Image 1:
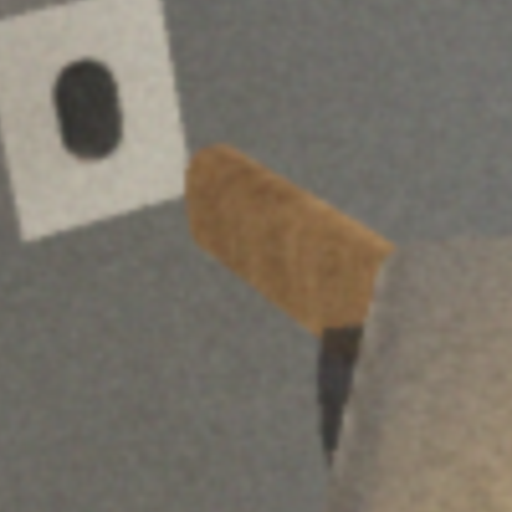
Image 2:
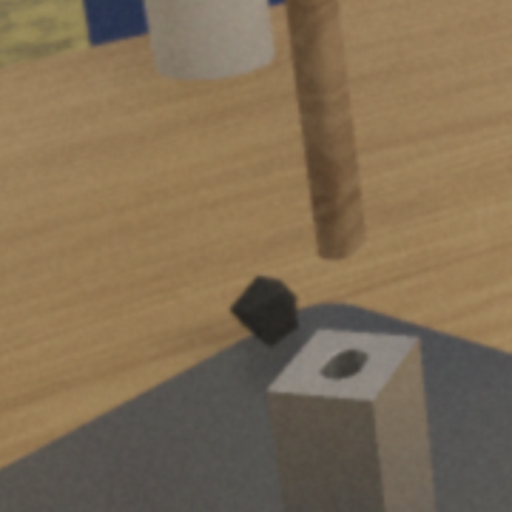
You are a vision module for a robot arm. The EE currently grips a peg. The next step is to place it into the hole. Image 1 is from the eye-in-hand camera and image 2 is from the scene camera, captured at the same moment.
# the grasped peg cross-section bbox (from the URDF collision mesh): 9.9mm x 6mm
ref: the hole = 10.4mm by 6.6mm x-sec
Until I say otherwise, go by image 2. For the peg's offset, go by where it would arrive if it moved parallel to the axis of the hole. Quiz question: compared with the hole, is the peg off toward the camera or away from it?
Toward it
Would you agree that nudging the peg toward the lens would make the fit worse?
Yes
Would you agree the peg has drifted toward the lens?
Yes
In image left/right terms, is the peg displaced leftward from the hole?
No
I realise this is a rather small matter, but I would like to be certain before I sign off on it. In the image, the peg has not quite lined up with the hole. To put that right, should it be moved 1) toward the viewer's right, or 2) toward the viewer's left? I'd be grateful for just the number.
2
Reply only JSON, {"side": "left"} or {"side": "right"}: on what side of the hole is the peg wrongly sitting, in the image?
{"side": "right"}
